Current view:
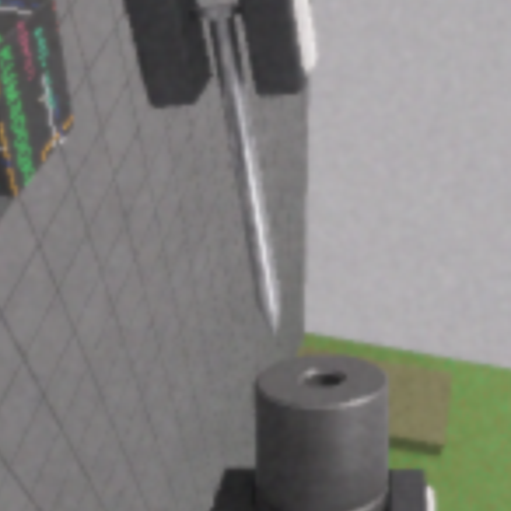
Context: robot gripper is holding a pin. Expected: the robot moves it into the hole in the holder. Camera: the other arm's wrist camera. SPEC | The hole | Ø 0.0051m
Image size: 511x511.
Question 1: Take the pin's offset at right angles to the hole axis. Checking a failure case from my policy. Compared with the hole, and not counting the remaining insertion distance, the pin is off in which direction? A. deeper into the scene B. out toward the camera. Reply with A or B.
B
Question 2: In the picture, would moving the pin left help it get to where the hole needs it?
No
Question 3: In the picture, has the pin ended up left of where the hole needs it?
Yes
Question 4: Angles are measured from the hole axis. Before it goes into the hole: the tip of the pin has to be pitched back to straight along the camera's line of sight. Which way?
Toward the lens
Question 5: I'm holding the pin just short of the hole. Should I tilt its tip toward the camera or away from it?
Toward the camera.
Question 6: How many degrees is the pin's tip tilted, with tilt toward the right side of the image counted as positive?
8°
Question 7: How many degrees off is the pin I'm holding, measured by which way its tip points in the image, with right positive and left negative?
8°
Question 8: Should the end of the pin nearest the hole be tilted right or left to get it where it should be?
left
